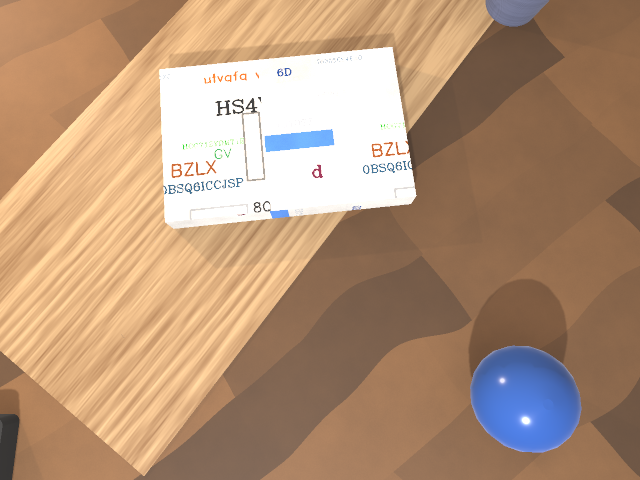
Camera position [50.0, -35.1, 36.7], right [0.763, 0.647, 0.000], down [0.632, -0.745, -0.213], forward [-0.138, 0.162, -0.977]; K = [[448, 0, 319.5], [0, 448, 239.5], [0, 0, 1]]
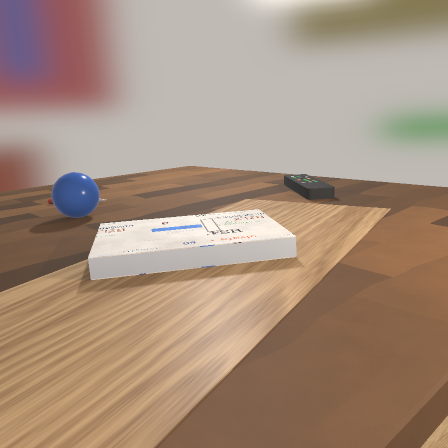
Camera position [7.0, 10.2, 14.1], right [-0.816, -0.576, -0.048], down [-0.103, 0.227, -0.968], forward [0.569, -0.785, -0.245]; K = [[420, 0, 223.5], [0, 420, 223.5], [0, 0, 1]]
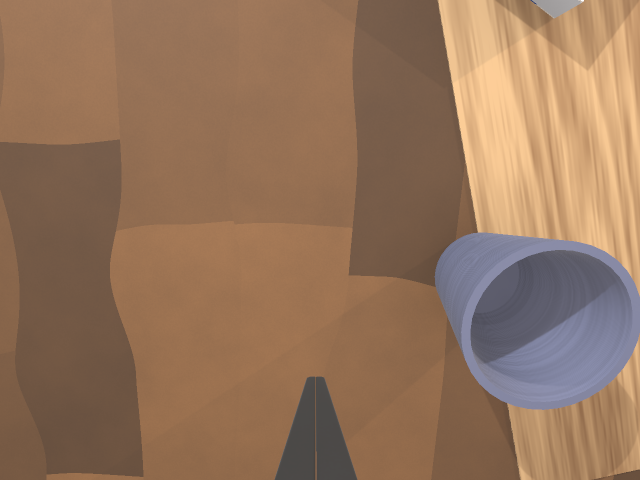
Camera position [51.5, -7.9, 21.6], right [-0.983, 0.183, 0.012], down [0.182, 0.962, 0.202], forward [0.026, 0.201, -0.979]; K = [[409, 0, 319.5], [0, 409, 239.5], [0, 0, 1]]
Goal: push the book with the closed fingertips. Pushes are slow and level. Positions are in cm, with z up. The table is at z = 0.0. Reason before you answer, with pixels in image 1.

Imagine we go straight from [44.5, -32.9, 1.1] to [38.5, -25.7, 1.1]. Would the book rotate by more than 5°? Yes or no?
Center of mass: [284, 136]
Path: [284, 270] to [288, 160]
Looking along the push, its line passes 0.4 cm right of the center of mass.
That leaves almost no lever to turn it.
Answer: No
